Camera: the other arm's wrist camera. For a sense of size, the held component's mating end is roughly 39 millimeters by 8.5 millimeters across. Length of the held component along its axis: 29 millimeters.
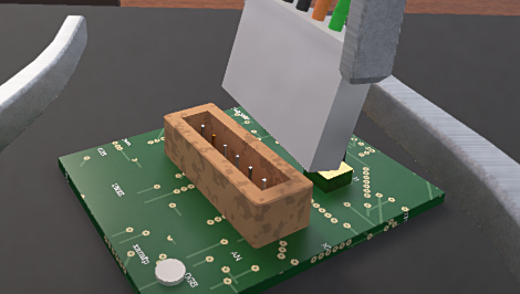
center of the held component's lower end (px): [273, 124]
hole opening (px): [231, 145]
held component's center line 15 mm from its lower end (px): [291, 68]
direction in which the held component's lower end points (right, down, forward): [-0.24, 0.92, 0.29]
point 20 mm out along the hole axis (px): [234, 79]
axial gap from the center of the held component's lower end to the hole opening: 14.4 mm
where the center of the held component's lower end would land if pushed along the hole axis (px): [269, 174]
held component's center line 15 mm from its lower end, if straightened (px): [278, 68]
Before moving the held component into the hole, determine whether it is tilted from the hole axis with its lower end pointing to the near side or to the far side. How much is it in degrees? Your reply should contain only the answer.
4.5 deg to the near side
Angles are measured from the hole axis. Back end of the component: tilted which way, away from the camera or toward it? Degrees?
Away from the camera, 4.5°
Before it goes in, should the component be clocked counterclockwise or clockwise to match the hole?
counterclockwise
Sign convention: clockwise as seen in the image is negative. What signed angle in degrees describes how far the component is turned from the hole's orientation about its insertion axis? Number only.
-4.8
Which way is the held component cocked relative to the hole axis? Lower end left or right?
left
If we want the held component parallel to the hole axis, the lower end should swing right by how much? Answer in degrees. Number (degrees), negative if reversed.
12.5
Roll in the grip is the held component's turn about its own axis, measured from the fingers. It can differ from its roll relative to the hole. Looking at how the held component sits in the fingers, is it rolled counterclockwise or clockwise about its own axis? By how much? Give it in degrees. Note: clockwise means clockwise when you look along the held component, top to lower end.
6.8 deg counterclockwise
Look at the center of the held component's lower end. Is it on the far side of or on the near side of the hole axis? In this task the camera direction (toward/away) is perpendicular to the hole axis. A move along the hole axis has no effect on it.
near side
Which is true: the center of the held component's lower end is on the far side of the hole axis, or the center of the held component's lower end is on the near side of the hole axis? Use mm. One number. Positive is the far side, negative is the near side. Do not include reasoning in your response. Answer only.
-11.8
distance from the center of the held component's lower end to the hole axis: 15.7 mm
